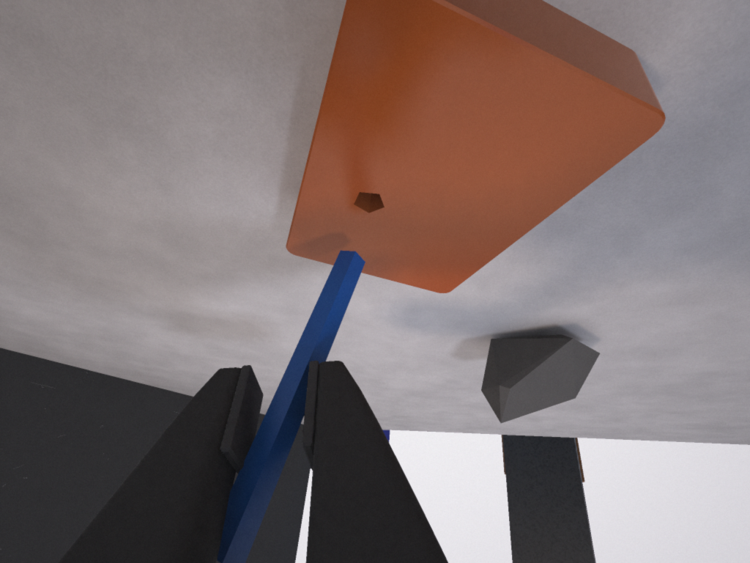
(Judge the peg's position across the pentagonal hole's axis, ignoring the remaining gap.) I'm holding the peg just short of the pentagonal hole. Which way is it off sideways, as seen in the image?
Left.

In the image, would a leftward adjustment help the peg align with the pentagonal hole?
No

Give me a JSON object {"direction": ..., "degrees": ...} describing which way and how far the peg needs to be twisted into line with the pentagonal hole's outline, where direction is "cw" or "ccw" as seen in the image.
{"direction": "cw", "degrees": 20}

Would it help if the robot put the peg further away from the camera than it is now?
No

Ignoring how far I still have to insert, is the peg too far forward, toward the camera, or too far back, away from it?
It's too far back.

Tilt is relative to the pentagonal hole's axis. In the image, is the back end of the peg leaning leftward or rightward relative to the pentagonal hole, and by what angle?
Leftward, 12°

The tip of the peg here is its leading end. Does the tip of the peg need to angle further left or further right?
Further left

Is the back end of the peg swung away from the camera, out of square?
No

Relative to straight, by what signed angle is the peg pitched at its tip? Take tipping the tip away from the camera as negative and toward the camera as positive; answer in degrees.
-2°
